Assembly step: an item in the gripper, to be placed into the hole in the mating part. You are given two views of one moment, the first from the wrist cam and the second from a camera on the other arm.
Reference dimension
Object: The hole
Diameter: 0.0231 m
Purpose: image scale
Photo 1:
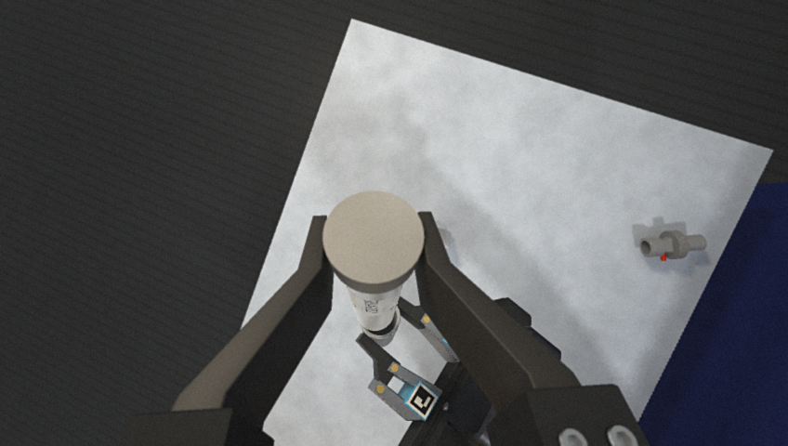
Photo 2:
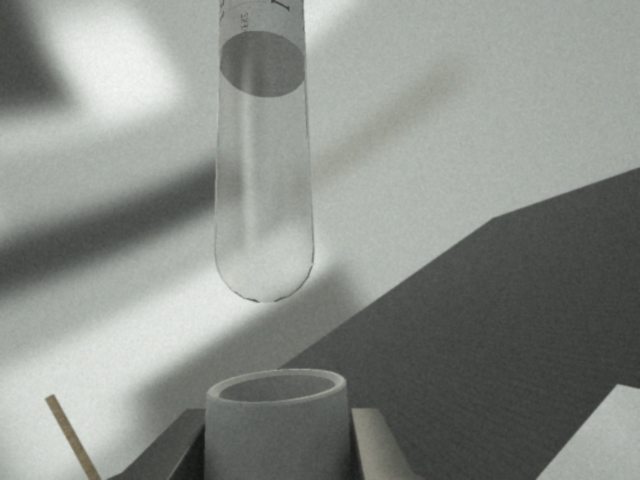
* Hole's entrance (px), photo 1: [379, 316]
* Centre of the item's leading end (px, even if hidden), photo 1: [375, 313]
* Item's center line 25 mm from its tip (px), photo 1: [374, 305]
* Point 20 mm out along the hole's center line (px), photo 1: [380, 311]
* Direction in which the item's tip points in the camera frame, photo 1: [-0.02, 0.44, 0.90]
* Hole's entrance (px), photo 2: [278, 382]
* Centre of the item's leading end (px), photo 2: [266, 302]
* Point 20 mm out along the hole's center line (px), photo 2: [276, 284]
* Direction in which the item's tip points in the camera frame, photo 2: [0.05, 0.98, -0.20]
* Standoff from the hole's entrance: 16 mm
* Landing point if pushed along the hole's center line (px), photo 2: [267, 381]
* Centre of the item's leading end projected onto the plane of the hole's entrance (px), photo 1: [375, 318]

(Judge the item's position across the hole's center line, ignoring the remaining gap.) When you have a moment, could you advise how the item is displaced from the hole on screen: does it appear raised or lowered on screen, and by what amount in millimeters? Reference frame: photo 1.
Lowered, 1 mm

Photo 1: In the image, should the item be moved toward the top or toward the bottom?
Top

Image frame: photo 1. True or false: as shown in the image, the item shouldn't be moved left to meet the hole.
True

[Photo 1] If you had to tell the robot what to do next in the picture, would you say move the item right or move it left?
I'd say move it right.
